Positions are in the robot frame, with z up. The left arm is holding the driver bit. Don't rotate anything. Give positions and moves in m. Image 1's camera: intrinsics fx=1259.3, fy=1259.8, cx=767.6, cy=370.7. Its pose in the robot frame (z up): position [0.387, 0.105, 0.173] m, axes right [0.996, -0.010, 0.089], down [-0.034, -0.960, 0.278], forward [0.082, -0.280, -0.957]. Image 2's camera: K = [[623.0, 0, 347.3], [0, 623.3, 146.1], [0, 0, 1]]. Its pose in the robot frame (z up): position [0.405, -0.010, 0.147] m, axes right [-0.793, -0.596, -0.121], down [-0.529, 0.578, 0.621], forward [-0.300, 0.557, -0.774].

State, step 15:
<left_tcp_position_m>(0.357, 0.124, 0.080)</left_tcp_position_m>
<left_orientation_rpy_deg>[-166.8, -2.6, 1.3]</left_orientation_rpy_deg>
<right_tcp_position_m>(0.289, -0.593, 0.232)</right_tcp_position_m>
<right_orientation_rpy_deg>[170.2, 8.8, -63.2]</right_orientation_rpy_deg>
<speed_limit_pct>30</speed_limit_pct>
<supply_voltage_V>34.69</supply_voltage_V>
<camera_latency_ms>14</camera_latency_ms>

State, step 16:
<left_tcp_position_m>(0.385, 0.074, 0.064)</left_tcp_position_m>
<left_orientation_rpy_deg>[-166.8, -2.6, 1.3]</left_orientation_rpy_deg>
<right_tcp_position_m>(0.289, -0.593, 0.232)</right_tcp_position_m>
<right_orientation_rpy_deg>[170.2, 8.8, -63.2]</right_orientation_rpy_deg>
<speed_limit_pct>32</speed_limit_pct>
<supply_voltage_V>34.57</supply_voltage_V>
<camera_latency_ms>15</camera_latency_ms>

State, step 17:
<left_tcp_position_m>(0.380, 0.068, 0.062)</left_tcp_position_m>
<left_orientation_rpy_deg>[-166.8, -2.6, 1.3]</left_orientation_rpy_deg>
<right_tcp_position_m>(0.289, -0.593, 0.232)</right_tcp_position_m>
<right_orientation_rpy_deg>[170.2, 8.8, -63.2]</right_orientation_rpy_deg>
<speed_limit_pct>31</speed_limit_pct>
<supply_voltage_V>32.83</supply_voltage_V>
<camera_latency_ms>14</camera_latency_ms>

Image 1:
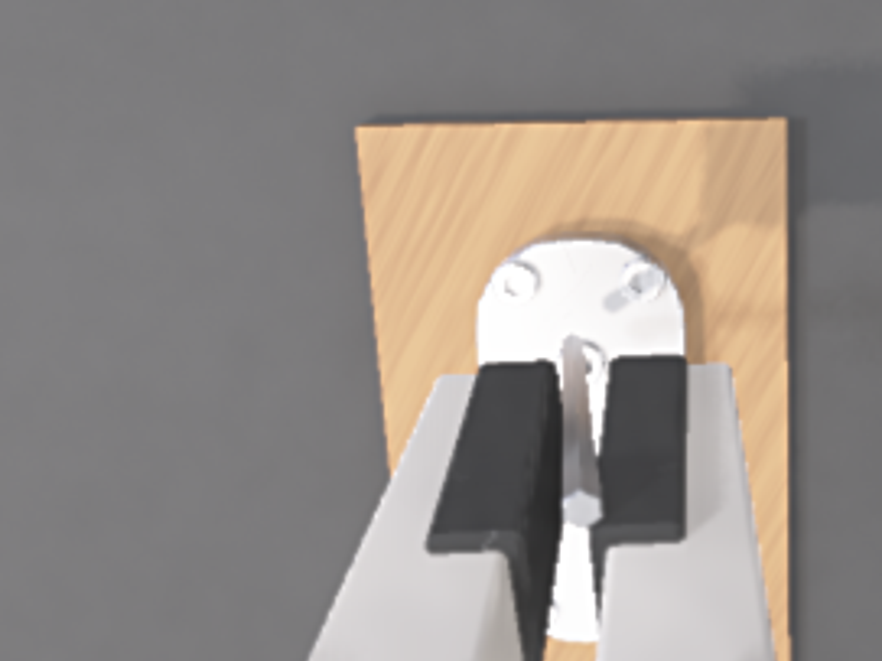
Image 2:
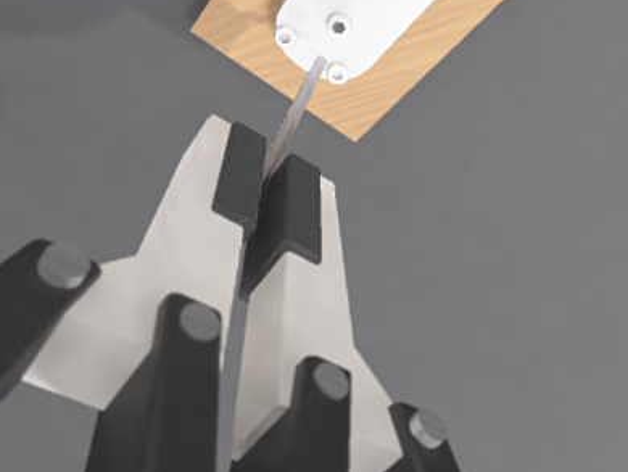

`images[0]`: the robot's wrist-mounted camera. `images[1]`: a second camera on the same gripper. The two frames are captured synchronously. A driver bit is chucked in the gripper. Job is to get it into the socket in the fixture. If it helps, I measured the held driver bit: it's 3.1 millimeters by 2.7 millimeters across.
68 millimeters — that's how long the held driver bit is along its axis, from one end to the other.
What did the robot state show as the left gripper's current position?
(0.380, 0.068, 0.062)
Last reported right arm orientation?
[170.2, 8.8, -63.2]
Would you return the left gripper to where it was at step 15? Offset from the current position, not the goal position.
(-0.023, 0.056, 0.018)
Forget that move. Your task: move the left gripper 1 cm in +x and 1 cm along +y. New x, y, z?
(0.390, 0.078, 0.062)
